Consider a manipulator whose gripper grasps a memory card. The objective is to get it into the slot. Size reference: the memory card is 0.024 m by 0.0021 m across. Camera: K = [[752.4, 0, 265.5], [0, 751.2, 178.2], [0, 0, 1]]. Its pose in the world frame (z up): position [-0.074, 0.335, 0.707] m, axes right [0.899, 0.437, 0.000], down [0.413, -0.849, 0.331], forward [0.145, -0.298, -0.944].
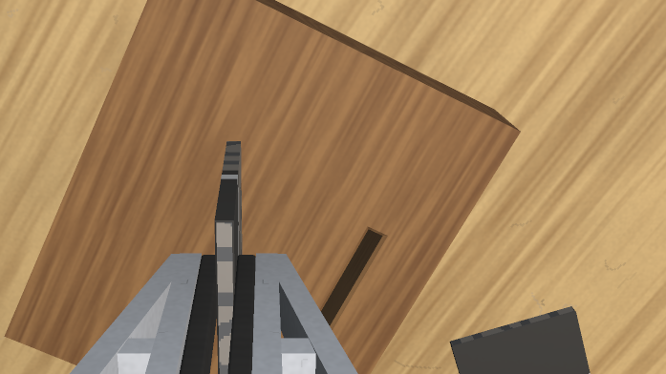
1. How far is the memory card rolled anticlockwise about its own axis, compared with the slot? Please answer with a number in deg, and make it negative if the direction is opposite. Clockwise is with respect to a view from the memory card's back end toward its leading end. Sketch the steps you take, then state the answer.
Across its leading end, its midline runs from [228, 216] to [241, 216]
Matched to the slot, that would run from [228, 213] to [241, 219]
So it's rolled about 26° anticlockwise
=> +26
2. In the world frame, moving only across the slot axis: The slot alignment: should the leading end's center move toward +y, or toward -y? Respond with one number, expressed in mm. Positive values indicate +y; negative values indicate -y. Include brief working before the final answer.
Move to the right ≈ 16.1 mm, along [0.86, 0.50, 0.00]
Move away from the viewer ≈ 18.0 mm, along [0.50, -0.86, 0.00]
y: 16.1 × 0.5 + 18.0 × -0.86 = -7.4 mm
=> -7.4
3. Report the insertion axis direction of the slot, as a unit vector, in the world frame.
[0.00, 0.00, -1.00]
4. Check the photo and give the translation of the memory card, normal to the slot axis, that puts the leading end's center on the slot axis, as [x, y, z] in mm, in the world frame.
[22.9, -7.4, 0.0]
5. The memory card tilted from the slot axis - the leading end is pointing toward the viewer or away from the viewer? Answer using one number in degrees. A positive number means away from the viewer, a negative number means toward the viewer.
+1
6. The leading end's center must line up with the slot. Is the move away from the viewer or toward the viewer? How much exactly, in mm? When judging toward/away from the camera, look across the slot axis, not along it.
18.0 mm away
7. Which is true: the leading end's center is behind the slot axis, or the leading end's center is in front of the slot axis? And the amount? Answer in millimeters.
18.0 mm in front
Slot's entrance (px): [340, 294]
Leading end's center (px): [234, 216]
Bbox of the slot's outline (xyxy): [300, 230, 383, 353]
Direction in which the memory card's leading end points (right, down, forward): [-0.01, -0.32, 0.95]
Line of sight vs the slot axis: 29°
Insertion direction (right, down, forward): [0.00, -0.33, 0.94]
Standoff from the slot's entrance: 6.2 mm
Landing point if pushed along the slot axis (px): [236, 201]
